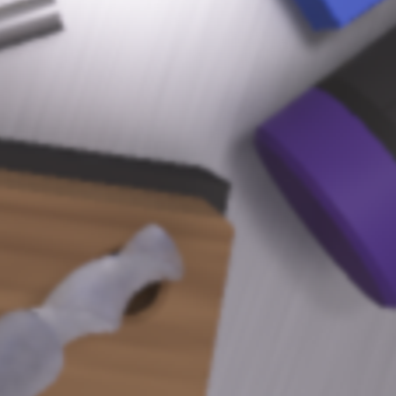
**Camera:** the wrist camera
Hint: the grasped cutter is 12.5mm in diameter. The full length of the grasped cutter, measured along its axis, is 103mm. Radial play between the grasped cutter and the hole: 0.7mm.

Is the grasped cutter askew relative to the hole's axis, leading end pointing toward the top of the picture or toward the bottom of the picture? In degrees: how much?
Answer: 6 degrees up
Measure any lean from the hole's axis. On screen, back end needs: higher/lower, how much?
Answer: Higher, 6°
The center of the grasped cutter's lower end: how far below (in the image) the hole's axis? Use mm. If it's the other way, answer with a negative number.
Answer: -7.4
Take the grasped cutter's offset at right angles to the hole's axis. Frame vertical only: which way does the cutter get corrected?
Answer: Toward the bottom
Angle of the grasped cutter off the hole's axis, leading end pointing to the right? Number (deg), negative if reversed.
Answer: 28
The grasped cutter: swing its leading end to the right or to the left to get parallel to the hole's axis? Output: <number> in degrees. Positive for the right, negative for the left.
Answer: -28
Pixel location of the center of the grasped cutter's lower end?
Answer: (164, 252)
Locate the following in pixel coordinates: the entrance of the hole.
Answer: (127, 284)
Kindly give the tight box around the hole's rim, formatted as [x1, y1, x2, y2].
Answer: [93, 250, 161, 317]
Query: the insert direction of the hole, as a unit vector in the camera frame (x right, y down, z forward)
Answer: [0.01, -0.15, 0.99]
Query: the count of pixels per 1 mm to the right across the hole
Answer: 4.9
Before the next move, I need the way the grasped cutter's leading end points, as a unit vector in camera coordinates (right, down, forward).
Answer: [0.48, -0.23, 0.85]
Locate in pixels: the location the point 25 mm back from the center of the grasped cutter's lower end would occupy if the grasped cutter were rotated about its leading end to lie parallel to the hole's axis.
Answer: (183, 278)
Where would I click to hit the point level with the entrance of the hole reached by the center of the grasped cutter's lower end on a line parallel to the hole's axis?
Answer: (162, 248)
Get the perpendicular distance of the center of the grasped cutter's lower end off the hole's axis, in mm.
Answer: 10.0
